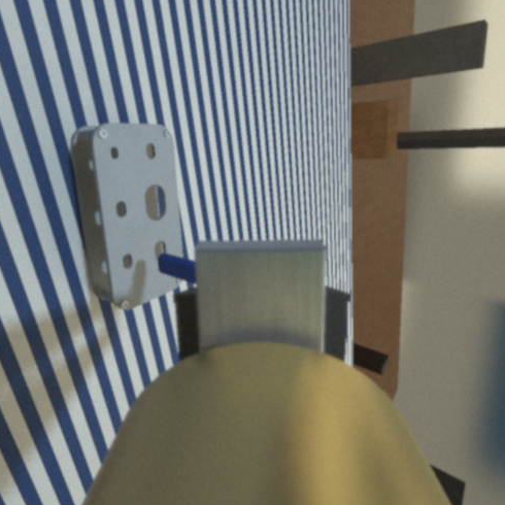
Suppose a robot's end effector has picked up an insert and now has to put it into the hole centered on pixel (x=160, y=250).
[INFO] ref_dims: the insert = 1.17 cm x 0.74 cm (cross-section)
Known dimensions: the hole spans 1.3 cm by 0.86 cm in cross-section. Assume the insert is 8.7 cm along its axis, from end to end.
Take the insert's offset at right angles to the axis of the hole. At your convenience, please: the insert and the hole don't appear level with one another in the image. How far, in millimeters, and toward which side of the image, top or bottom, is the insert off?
Toward the bottom, 6 mm

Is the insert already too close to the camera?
Yes

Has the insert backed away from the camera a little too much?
No
